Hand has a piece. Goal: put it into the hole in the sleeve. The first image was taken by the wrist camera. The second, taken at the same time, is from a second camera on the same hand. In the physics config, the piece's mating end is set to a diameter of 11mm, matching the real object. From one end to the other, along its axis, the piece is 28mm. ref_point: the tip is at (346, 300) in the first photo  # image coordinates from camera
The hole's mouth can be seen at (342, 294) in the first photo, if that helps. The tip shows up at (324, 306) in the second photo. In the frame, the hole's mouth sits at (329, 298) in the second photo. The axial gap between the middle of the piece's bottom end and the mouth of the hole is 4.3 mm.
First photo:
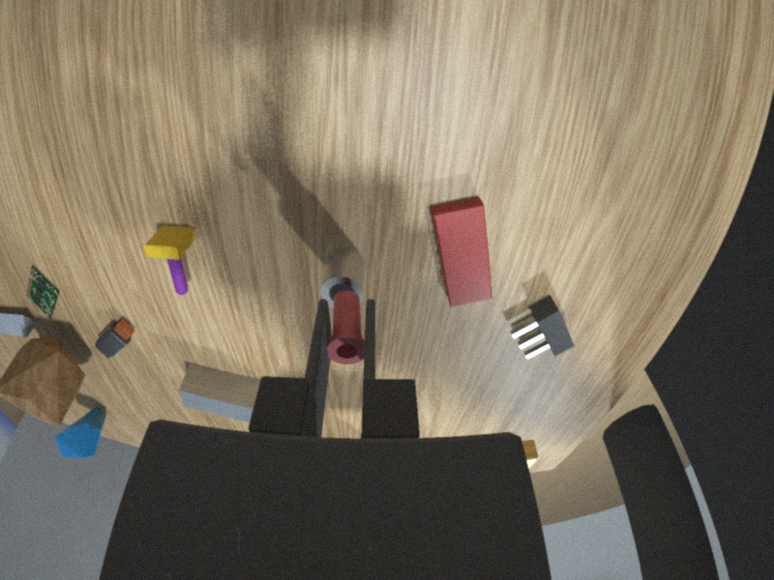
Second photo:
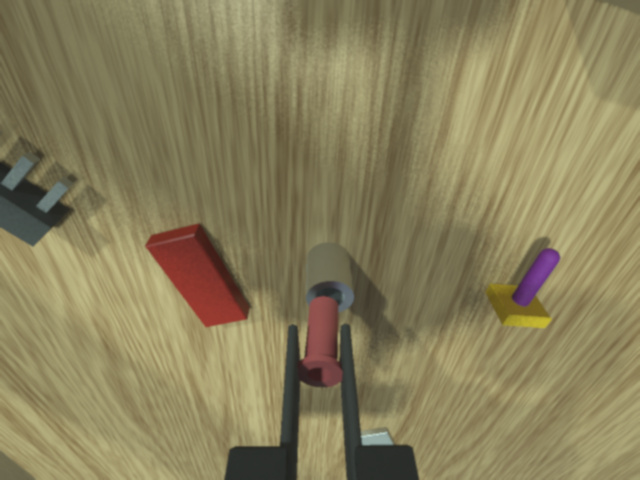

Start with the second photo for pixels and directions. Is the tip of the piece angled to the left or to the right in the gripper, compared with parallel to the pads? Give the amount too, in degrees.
Right, 4°

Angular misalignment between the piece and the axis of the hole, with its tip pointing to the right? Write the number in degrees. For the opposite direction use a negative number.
4

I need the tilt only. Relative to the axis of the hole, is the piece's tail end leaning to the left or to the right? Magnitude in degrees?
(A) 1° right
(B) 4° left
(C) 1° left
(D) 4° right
B

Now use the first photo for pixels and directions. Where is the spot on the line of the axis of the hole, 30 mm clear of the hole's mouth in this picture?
(335, 345)

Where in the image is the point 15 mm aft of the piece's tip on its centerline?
(346, 326)

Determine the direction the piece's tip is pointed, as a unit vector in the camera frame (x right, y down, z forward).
[-0.07, -0.63, 0.78]

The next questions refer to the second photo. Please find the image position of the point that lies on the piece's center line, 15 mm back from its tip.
(321, 339)

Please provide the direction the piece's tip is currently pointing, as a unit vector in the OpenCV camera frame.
[0.07, -0.60, 0.80]

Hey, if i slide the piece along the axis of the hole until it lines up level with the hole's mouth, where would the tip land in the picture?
(323, 298)

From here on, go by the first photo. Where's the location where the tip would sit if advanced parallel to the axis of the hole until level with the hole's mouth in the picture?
(347, 294)

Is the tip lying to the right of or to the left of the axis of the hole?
Right

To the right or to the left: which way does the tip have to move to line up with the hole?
Left
